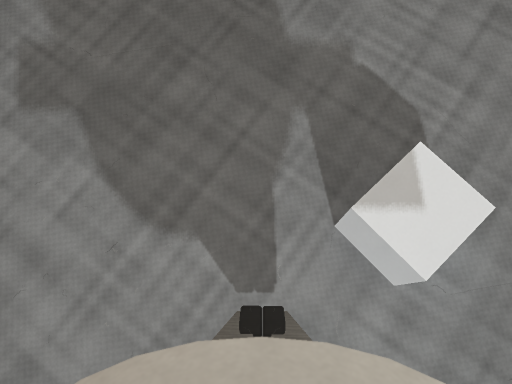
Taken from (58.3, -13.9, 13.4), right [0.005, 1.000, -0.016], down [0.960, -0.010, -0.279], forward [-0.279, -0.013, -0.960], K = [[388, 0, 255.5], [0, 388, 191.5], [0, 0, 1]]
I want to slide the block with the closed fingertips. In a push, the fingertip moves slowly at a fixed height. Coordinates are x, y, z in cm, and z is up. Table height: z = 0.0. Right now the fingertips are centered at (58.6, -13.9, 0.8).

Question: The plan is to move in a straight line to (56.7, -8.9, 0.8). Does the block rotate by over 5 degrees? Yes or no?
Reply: Yes

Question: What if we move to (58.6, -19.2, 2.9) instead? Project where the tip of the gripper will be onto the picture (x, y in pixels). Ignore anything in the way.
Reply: (58, 319)

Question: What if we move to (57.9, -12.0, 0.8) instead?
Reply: (323, 293)

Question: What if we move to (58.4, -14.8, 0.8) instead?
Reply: (233, 311)
